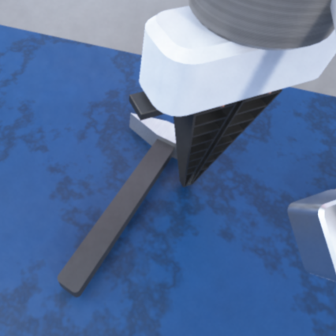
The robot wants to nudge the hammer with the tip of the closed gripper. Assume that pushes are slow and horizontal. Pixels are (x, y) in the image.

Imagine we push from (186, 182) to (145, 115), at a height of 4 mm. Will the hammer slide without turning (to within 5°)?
No
